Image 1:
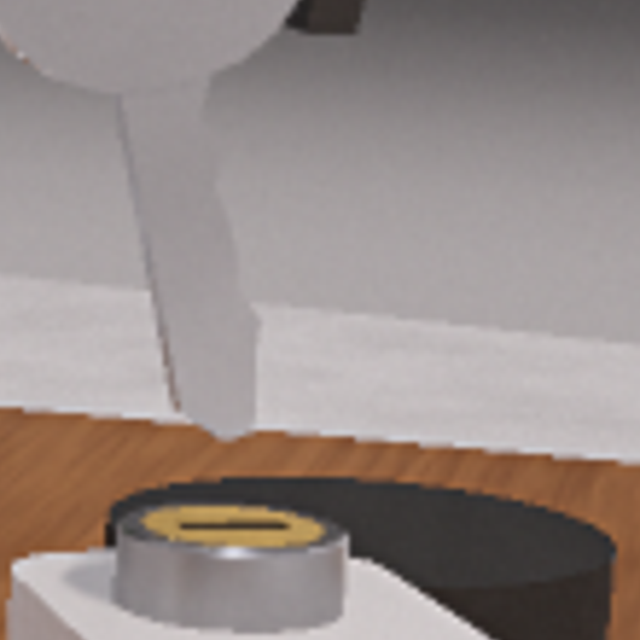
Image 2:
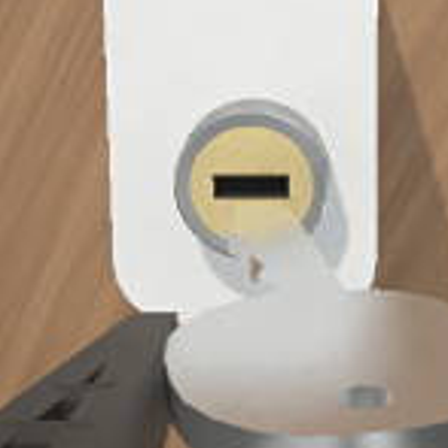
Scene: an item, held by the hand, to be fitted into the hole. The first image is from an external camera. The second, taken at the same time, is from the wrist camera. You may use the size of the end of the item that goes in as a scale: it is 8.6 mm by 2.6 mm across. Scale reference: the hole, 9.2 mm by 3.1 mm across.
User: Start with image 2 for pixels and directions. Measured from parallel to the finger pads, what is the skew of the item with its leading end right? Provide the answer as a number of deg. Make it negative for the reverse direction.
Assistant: -14
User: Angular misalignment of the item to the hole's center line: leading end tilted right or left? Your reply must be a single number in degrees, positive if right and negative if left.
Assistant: -14
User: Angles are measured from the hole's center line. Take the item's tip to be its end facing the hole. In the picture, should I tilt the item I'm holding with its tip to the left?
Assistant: No
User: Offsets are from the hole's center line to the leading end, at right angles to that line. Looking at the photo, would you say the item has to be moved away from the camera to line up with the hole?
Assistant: No
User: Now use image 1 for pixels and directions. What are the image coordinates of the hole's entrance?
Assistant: (233, 526)
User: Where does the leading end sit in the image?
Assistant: (234, 433)
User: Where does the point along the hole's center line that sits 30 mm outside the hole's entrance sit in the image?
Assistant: (257, 153)
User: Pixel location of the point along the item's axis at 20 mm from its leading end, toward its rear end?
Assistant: (188, 191)
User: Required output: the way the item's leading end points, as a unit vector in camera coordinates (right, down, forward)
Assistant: [0.19, 0.94, 0.27]
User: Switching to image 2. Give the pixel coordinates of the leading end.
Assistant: (247, 214)
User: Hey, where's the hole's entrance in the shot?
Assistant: (251, 186)
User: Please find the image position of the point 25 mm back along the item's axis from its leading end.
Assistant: (293, 294)
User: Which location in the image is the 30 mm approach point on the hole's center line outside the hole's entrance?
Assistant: (230, 268)
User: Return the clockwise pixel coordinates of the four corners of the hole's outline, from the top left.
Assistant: (212, 173), (290, 173), (290, 198), (212, 198)
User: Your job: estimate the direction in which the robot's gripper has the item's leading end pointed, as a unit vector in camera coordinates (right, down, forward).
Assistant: [-0.24, -0.22, 0.94]
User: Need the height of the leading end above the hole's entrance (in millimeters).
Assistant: 7.3
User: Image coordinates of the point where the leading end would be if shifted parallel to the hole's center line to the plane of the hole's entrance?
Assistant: (251, 197)
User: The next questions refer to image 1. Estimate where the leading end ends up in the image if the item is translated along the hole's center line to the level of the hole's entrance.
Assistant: (228, 522)
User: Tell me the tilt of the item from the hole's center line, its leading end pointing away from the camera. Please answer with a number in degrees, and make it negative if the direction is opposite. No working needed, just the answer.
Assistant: 3
